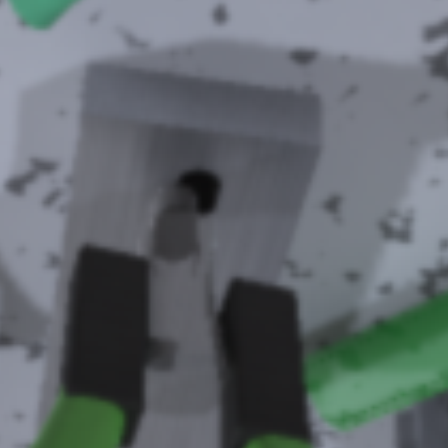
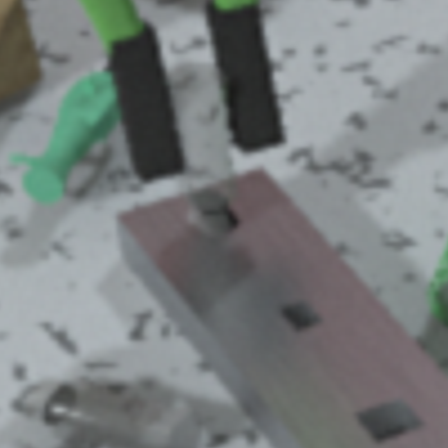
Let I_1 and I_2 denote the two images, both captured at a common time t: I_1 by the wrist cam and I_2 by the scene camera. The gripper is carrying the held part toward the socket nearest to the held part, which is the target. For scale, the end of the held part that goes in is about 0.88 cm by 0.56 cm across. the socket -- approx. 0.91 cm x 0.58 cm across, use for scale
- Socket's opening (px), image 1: [196, 194]
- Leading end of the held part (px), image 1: [172, 209]
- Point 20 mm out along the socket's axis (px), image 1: [192, 315]
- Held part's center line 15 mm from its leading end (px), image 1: [178, 292]
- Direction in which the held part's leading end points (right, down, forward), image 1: [-0.05, -0.74, 0.67]
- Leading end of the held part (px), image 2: [210, 224]
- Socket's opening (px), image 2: [219, 218]
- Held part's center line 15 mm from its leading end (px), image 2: [204, 151]
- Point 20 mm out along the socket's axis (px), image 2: [208, 126]
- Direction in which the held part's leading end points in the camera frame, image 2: [0.02, 0.83, 0.56]
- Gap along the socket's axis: 1 mm
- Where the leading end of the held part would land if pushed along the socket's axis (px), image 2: [211, 229]
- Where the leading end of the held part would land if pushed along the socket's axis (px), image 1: [173, 203]
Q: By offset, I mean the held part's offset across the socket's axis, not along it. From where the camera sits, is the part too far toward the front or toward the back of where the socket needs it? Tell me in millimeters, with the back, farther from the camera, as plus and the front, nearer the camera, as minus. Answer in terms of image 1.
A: +2 mm
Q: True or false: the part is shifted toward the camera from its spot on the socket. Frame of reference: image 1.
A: False
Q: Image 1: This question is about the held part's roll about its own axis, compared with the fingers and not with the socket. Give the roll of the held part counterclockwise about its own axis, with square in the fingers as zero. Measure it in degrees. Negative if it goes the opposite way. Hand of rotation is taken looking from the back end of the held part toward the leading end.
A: 8
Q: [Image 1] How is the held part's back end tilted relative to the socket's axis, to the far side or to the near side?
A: Near side
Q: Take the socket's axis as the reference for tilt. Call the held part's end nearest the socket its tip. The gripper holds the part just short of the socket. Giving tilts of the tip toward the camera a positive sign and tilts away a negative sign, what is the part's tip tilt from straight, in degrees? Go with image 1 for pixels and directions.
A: -5°
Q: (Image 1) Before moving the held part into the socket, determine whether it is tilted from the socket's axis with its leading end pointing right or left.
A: Left
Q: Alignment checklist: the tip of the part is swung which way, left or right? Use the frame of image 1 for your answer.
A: left
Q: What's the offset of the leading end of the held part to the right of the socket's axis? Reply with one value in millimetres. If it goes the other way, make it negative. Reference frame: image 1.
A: -3
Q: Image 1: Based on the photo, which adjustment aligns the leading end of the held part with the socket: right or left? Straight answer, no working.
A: Right
